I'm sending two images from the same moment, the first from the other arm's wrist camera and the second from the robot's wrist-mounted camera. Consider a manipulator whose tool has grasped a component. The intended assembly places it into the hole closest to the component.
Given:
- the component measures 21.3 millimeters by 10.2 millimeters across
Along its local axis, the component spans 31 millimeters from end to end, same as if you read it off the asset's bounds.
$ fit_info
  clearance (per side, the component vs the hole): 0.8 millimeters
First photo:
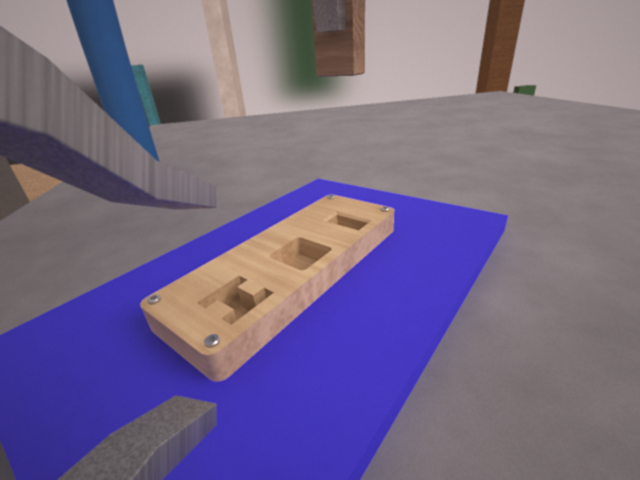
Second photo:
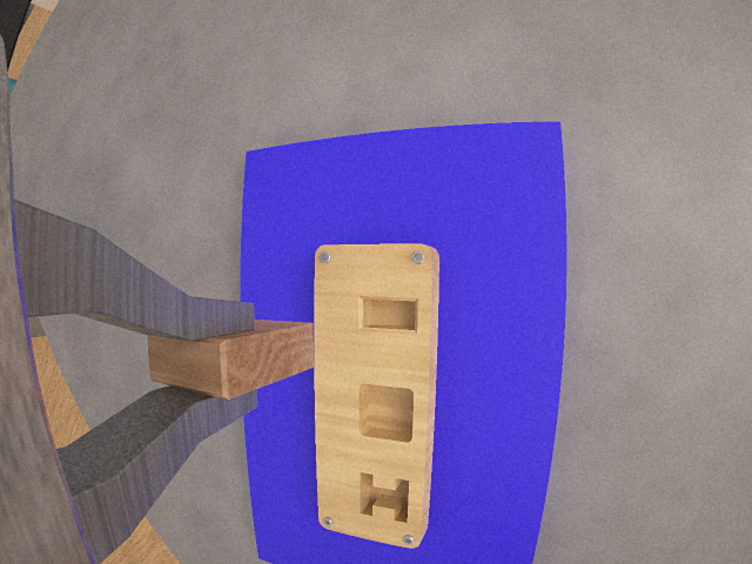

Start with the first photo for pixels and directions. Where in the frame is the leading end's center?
(340, 75)
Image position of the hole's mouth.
(346, 220)
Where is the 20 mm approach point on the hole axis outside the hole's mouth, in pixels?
(345, 188)
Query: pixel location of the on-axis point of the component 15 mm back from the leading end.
(339, 39)
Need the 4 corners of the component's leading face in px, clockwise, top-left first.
(318, 76), (329, 75), (363, 74), (353, 75)
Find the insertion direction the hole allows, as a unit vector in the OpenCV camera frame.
[0.07, 0.87, 0.49]
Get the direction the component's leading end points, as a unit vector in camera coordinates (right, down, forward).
[0.07, 0.87, 0.49]
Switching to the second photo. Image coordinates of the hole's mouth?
(387, 314)
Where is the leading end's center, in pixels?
(276, 341)
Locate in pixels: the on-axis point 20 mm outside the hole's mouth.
(369, 319)
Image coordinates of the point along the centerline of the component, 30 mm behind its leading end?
(185, 362)
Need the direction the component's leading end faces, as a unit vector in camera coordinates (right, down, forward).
[0.34, 0.00, 0.94]
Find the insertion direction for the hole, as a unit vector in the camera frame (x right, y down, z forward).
[0.34, 0.00, 0.94]
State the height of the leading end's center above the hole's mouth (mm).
78 mm
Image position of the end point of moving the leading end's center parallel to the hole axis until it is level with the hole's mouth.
(384, 314)
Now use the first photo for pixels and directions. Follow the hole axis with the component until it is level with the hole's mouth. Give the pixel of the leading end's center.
(345, 219)
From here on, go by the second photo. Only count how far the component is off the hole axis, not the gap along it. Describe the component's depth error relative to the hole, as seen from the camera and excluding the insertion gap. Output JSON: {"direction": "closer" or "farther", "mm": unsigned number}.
{"direction": "farther", "mm": 1}
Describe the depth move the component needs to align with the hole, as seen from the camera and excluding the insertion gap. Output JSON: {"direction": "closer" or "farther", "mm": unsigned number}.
{"direction": "closer", "mm": 1}
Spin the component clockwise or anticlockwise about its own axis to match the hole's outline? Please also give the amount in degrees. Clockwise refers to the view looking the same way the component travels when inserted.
clockwise, 1°
